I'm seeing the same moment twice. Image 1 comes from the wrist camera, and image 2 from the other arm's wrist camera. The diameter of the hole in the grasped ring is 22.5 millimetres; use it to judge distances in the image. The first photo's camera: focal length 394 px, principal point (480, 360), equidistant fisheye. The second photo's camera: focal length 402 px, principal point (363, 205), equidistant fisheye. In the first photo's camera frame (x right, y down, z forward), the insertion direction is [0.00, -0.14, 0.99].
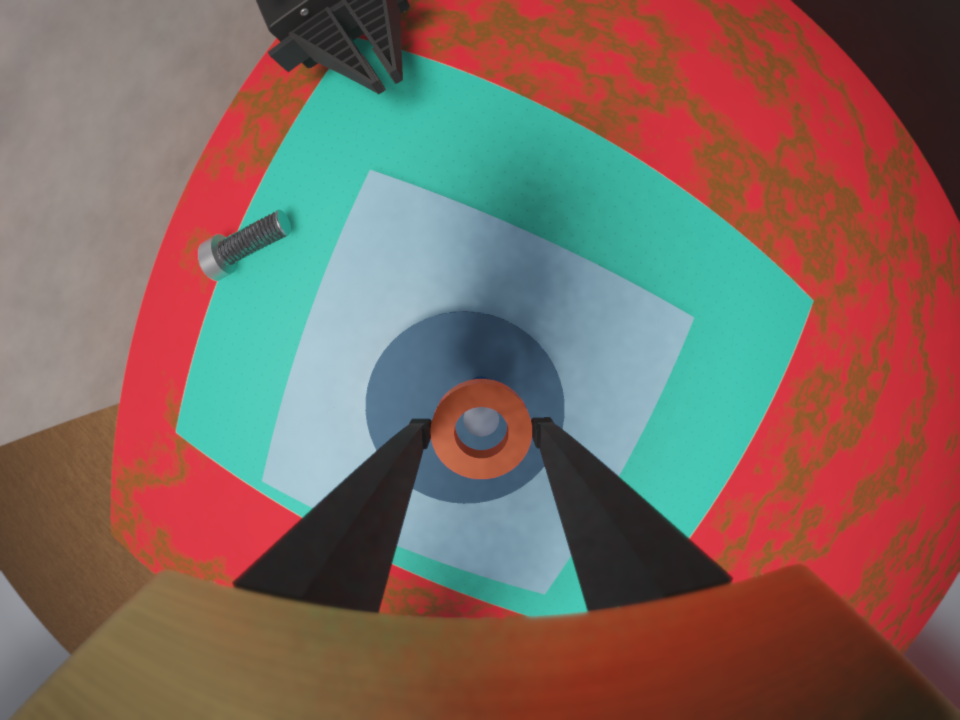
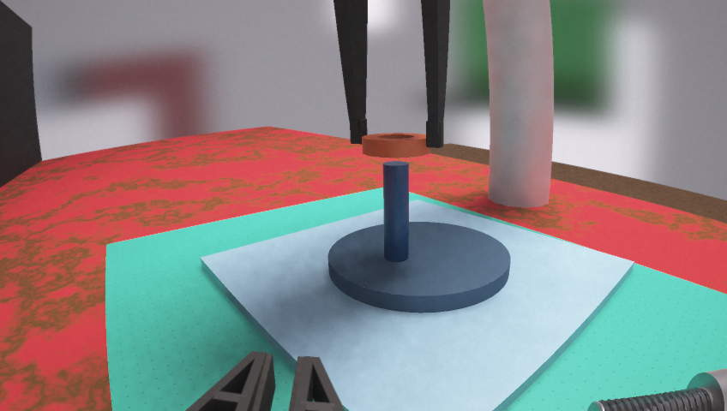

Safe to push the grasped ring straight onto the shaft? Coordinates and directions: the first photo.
Yes. It's lined up and straight, so guide it straight on.
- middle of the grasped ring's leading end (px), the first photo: (481, 426)
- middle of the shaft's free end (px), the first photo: (481, 419)
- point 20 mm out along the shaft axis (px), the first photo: (481, 433)
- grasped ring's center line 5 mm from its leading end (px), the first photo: (481, 429)
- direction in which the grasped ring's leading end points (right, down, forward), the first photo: [0.00, -0.15, 0.99]
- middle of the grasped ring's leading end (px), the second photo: (396, 152)
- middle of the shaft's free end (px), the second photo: (395, 163)
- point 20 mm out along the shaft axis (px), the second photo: (395, 131)
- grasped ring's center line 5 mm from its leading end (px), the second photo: (396, 144)
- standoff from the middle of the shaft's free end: 6.8 mm
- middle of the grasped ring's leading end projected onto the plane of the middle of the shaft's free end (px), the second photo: (396, 163)
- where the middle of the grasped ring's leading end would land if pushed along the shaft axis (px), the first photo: (481, 421)
